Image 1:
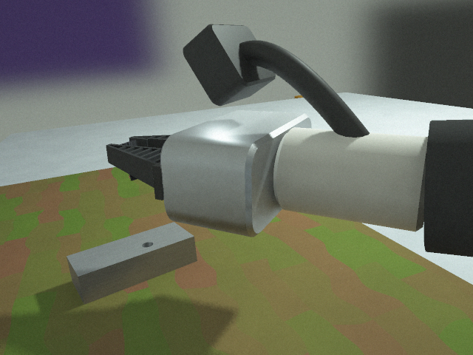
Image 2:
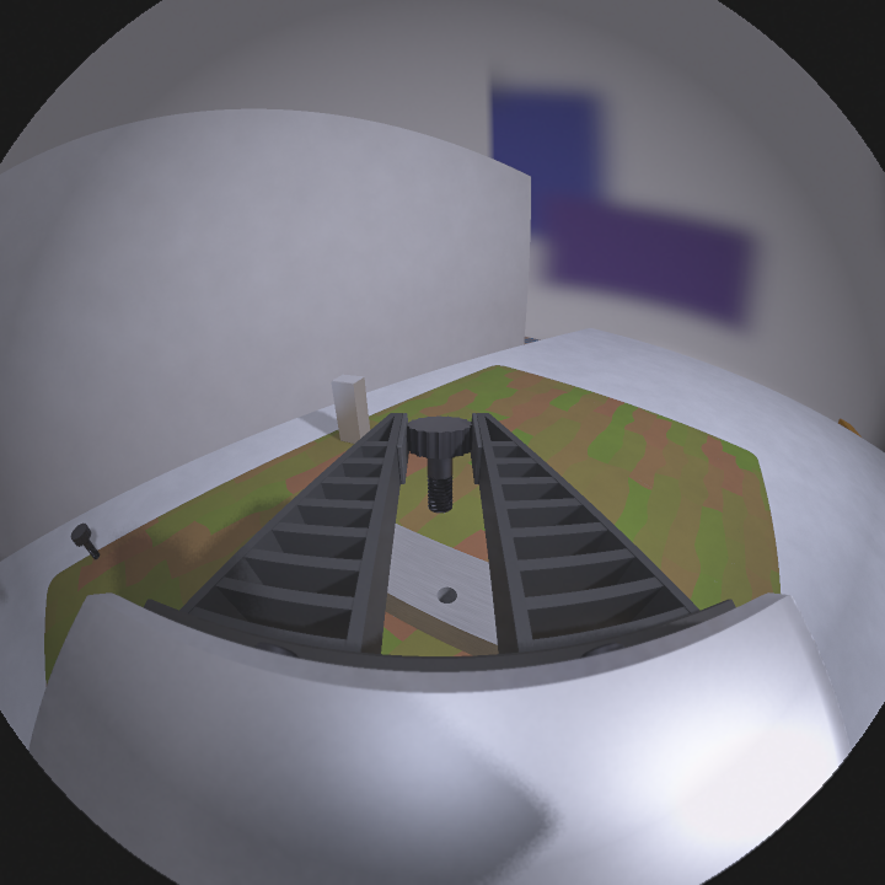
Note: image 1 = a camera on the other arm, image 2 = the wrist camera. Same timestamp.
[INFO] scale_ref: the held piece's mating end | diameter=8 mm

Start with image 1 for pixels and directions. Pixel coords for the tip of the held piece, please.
(135, 179)
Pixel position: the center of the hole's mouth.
(147, 244)
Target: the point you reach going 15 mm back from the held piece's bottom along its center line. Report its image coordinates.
(128, 160)
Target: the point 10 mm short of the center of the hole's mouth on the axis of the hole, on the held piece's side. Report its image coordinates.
(145, 233)
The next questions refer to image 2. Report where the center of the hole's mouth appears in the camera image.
(447, 595)
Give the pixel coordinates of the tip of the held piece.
(440, 507)
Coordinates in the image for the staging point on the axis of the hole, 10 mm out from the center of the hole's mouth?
(447, 583)
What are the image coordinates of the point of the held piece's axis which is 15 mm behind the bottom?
(439, 464)
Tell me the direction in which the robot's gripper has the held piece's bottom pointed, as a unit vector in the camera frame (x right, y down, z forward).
[0.01, 0.96, 0.29]
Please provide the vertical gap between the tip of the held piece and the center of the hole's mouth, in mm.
56.1
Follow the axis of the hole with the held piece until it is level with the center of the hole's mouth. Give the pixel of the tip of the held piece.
(440, 598)
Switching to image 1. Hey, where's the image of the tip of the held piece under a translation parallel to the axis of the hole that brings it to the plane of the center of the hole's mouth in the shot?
(146, 246)
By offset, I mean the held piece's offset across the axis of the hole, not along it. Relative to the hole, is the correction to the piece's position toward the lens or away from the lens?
Away from the lens
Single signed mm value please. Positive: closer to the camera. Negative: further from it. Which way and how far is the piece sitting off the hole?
3.4
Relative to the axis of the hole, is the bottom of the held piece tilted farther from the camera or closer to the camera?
closer
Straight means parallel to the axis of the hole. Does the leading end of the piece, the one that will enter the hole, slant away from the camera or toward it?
toward
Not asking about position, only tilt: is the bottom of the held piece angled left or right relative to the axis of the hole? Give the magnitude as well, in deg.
10 deg right
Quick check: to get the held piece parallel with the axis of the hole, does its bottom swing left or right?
left
